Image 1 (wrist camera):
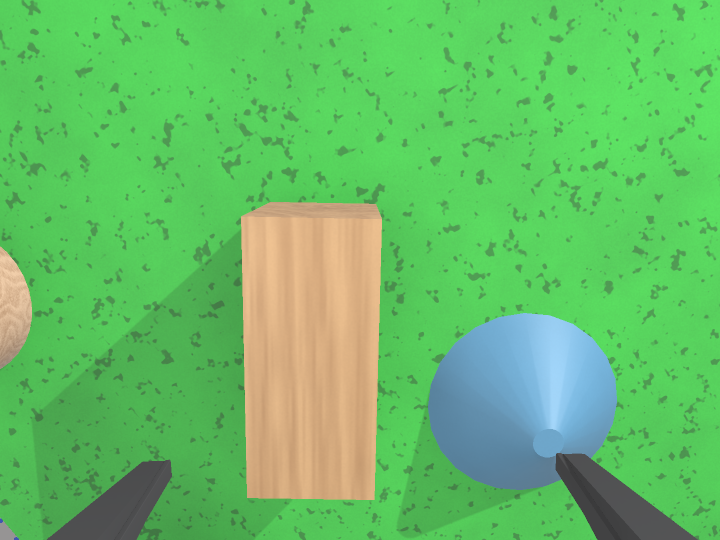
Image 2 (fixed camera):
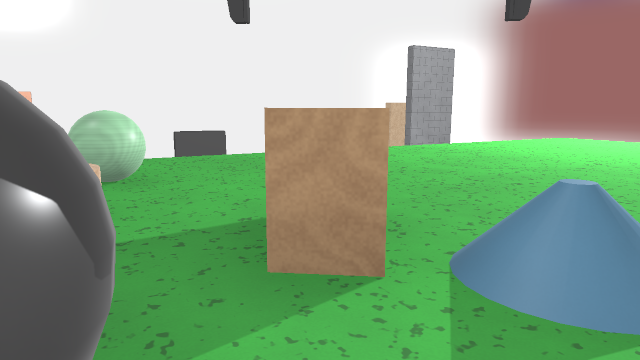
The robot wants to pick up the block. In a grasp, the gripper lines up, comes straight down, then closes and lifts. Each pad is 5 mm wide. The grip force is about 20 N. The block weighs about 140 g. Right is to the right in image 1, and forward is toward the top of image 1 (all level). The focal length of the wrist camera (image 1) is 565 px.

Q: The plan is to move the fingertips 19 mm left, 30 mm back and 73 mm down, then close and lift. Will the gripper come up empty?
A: No

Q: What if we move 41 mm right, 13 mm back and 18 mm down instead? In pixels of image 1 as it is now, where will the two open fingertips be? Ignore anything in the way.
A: (330, 476) and (669, 470)

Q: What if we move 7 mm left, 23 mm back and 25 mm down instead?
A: (179, 492) and (500, 486)

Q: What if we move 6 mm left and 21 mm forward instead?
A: (141, 393) and (536, 386)

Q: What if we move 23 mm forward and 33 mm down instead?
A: (200, 343) and (524, 338)
